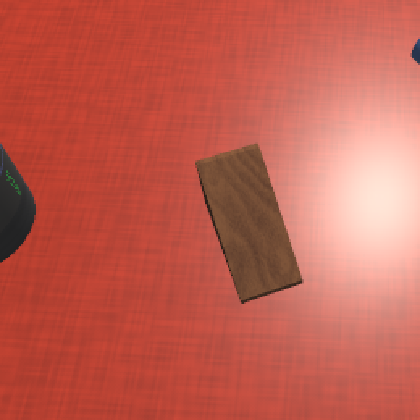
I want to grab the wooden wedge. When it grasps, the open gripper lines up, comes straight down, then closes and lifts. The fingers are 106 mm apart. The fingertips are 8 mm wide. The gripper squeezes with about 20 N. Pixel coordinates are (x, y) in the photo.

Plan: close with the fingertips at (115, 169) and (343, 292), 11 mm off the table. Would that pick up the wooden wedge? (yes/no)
no
